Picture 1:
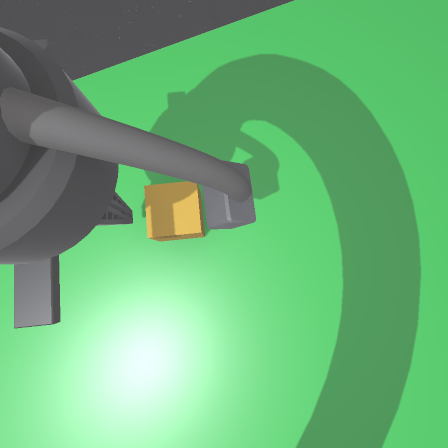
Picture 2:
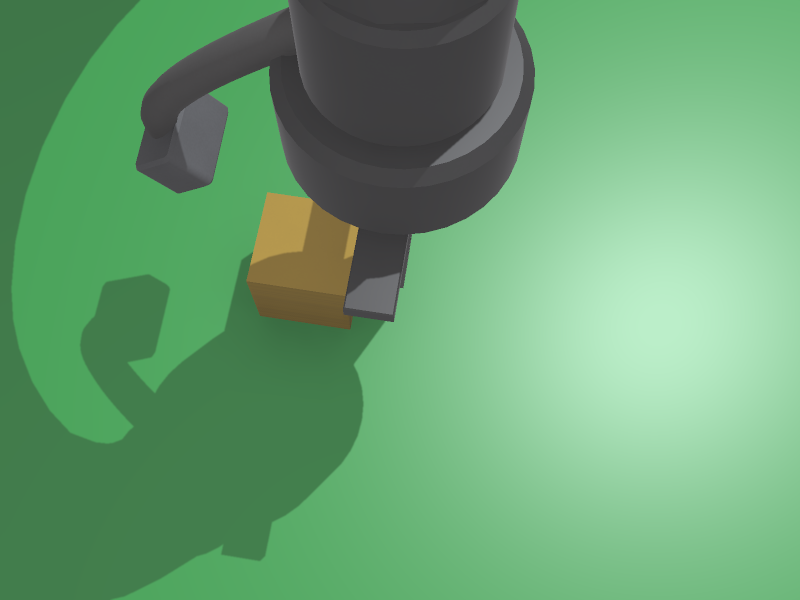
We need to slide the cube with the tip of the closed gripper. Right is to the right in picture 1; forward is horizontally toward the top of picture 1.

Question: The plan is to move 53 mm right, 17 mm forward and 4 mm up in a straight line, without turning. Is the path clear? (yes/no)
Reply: no
